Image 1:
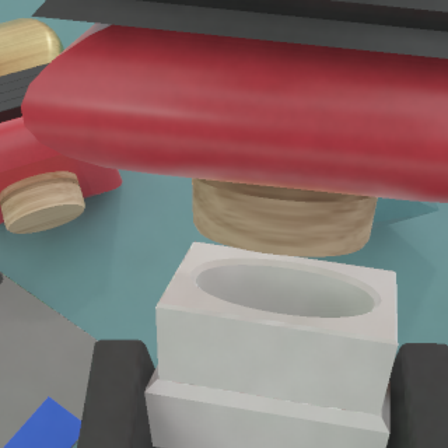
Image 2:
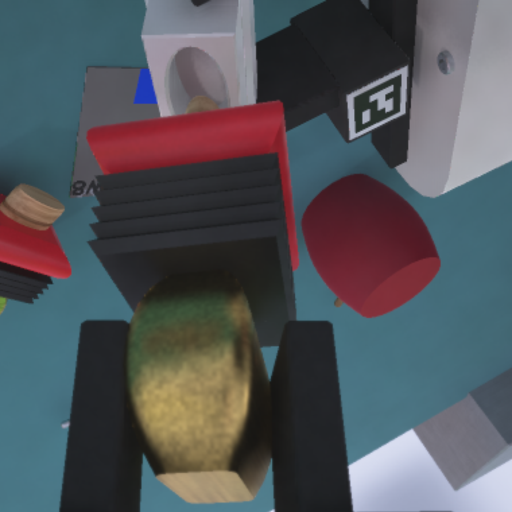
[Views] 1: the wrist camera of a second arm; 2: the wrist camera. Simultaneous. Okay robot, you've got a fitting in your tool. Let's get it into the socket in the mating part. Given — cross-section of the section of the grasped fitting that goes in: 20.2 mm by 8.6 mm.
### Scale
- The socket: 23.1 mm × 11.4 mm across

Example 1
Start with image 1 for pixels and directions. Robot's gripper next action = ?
Swing the fitting's back end 5 degrees away from the camera, pivoting on its leading end. Twist it 5 degrees clockwise, as seen from its back end. Shift the fitting 1 mm right and 3 mm away from the camera. Then slide it straight in.
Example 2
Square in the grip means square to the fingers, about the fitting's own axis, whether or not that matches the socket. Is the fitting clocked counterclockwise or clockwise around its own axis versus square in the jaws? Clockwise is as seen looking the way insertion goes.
counterclockwise
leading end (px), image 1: (280, 235)
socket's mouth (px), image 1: (285, 286)
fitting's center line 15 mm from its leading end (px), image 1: (292, 104)
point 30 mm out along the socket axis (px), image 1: (314, 23)
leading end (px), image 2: (209, 135)
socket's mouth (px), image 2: (198, 100)
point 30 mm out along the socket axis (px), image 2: (181, 224)
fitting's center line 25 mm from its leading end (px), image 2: (209, 243)
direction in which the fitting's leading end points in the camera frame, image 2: [-0.02, -0.89, 0.46]
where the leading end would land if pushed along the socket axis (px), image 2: (213, 104)
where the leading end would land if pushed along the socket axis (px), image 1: (274, 296)
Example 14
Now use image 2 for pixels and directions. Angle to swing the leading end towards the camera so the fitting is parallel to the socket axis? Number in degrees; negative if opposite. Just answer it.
1
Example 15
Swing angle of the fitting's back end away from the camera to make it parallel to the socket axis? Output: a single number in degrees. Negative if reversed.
1
